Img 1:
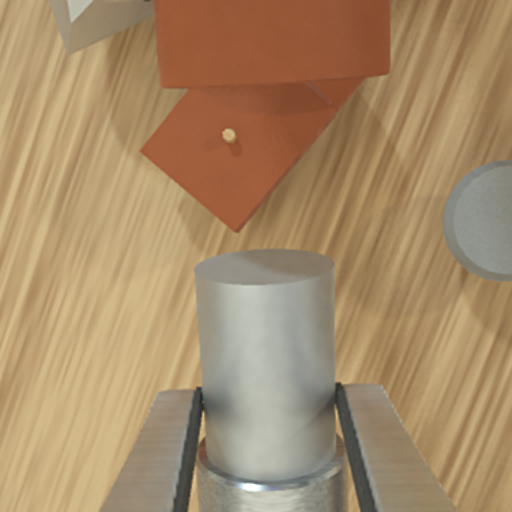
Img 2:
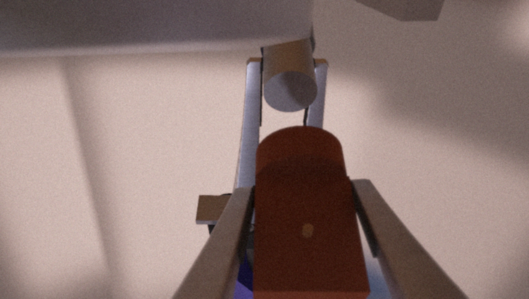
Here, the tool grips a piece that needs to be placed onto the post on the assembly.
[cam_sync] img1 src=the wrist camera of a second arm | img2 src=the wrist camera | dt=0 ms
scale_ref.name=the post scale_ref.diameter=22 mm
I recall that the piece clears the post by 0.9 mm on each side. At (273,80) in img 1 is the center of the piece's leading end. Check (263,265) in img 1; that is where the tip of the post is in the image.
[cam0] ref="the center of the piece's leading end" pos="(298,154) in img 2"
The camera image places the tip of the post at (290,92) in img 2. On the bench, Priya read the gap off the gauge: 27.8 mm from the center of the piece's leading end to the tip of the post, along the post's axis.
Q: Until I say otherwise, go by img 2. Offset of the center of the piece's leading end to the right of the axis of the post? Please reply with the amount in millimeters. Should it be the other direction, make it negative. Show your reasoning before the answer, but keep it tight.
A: Leading end at (298,154), post at (290,92)
Gap along the axis ≈ 27.8 mm
Pushed straight on, it lands at (294,103)
Its miss has a component of 3.7 px right
Scale that way ≈ 2.45 px/mm
Offset = 3.7 / 2.45 = 1.5 mm
So: +1.5
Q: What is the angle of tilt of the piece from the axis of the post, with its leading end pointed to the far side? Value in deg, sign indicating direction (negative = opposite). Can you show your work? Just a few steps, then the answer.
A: Leading end at (298,154)
50 mm back along its center line: (309,293)
If it were straight, that would be at (309,293)
The difference has a component of 0.0 px to the near side
At about 1.22 px/mm, that's 0.0 / 1.22 = 0.0 mm
Its back end leans asin(0.0 / 50) = 0° that way
So: 0
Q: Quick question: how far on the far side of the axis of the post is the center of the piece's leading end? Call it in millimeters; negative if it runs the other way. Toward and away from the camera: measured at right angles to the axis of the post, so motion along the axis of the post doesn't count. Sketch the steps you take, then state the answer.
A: Img 2: leading end at (298,154), post at (290,92)
Img 1: leading end at (273,80), post at (263,265)
Let g be the gap along the axis, d the offset away from img 2's camera, and s the offset to the right in img 2
s ≈ 1.5 mm
In img 2 it looks 22.6 mm out along the axis: 0.66 g + 0.75 d - 0.01 s = 22.6
In img 1 it looks 25.5 mm out along the axis: 0.97 g - 0.25 d + 0.03 s = 25.5
Solving: g = 27.7 mm, d = 5.8 mm
So: +5.8
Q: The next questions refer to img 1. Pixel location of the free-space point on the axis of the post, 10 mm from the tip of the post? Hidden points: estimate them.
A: (261,202)
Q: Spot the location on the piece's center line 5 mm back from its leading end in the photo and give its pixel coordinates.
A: (271,42)
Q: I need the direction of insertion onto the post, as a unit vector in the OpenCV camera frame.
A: [0.06, 0.95, 0.32]
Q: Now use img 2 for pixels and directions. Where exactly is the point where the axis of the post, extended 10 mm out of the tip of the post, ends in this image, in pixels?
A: (291,110)
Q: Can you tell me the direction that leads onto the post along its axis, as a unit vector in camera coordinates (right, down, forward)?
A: [0.00, -0.76, 0.64]
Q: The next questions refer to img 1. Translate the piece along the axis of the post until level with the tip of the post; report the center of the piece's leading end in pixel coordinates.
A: (279,274)
